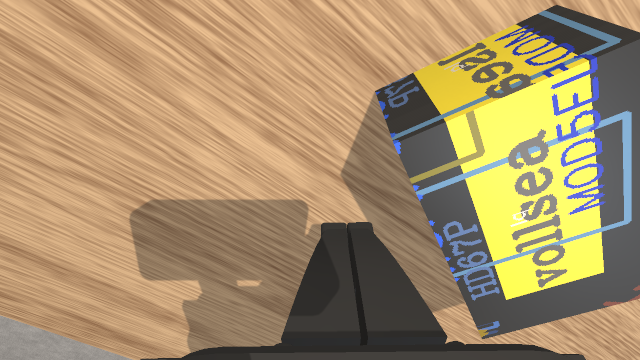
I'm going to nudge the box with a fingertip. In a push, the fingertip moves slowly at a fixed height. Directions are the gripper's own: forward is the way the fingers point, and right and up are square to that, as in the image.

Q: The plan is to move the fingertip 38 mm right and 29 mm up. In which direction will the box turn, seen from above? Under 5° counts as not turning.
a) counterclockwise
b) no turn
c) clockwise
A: c

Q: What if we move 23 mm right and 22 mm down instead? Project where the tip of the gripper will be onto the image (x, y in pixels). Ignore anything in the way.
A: (402, 274)

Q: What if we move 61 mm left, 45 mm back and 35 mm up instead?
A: (54, 272)
